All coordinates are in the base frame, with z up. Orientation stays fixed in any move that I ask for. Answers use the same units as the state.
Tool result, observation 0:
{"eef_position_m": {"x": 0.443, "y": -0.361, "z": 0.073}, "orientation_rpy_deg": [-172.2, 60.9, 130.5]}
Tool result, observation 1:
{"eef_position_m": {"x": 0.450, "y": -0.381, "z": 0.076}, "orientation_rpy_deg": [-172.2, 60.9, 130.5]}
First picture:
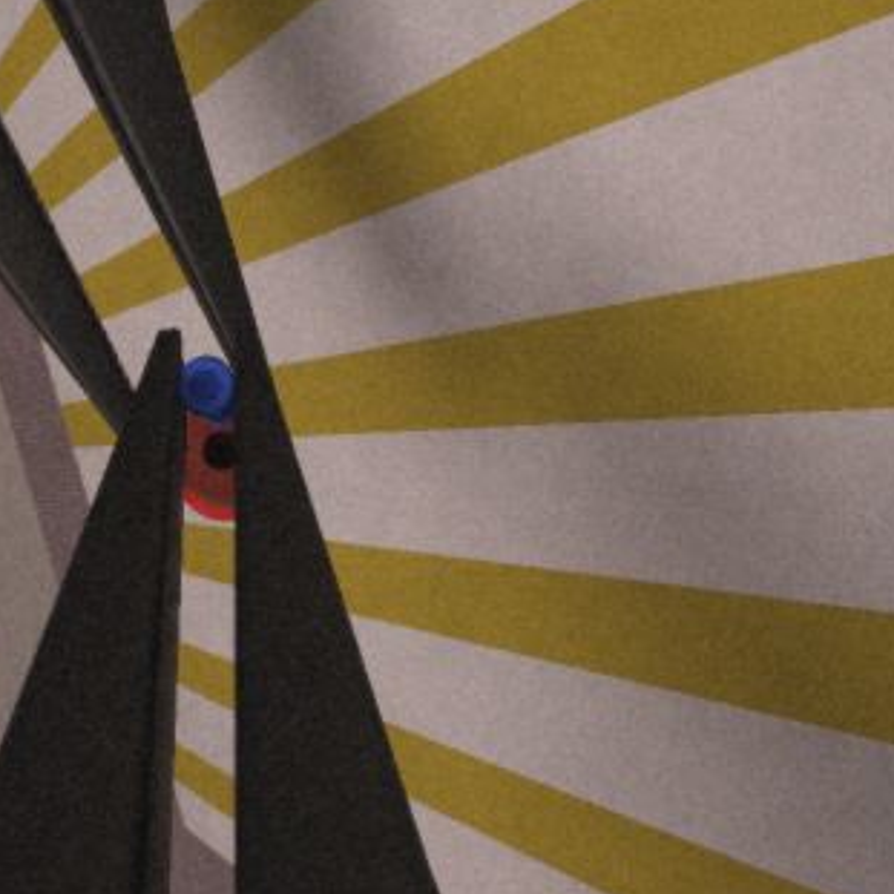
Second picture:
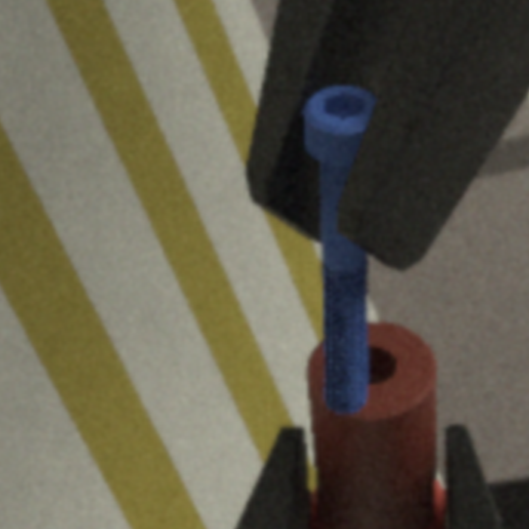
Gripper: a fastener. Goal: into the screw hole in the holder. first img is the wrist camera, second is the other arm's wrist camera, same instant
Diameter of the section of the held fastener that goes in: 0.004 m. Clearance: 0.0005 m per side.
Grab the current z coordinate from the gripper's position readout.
0.076
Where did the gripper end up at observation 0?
{"x": 0.443, "y": -0.361, "z": 0.073}
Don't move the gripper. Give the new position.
{"x": 0.450, "y": -0.381, "z": 0.076}
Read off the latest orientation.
[-172.2, 60.9, 130.5]
